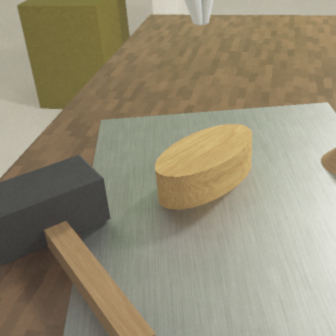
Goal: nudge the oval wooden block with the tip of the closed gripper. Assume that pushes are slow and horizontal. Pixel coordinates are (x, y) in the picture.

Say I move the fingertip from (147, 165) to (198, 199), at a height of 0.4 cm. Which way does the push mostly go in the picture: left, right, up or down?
right

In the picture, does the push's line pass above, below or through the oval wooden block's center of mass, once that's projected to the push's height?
Below it

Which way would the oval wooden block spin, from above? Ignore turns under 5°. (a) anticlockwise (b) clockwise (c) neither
a
